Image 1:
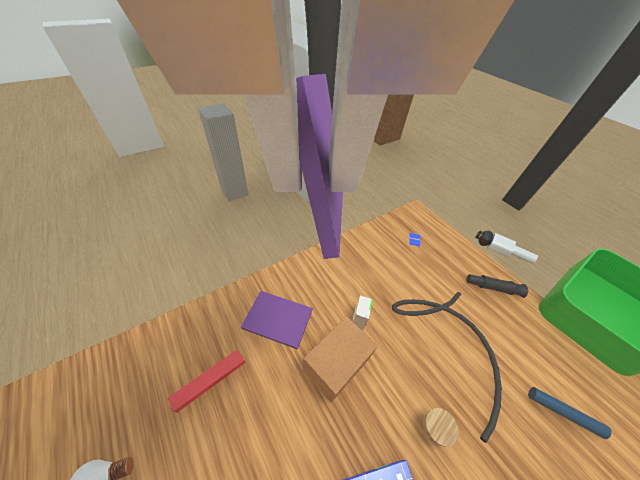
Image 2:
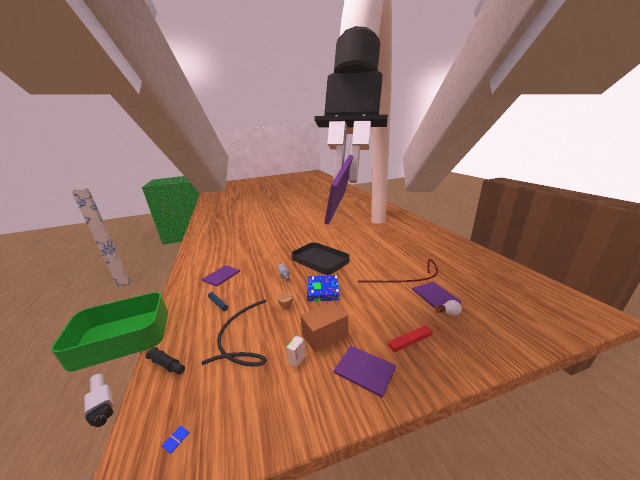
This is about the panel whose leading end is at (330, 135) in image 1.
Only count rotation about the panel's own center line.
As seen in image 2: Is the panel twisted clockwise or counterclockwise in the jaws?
clockwise

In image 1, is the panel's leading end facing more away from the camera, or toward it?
away

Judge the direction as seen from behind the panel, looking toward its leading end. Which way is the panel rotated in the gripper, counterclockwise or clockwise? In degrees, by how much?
counterclockwise, 12 deg

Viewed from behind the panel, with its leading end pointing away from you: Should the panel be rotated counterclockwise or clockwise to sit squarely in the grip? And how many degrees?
clockwise, 12 deg
